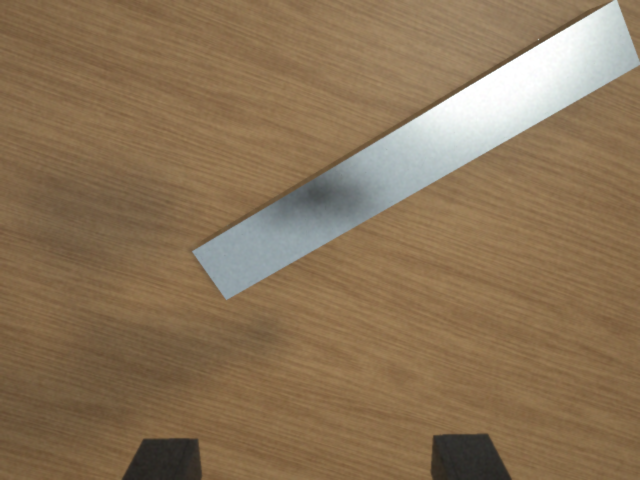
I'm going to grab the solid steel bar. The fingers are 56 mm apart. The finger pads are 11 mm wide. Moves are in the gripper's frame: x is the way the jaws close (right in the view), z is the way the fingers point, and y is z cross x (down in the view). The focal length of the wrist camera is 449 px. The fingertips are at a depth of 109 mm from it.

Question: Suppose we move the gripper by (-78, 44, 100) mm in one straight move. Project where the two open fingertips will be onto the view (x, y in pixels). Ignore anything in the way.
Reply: (100, 381) and (216, 380)

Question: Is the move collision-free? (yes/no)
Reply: yes
